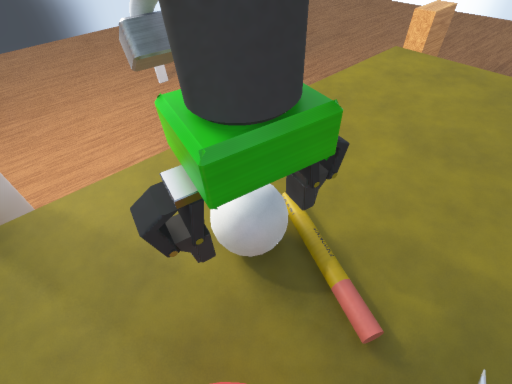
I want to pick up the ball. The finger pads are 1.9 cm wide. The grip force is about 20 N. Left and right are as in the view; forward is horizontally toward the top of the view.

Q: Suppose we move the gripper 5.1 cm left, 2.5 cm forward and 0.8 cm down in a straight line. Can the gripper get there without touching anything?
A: No
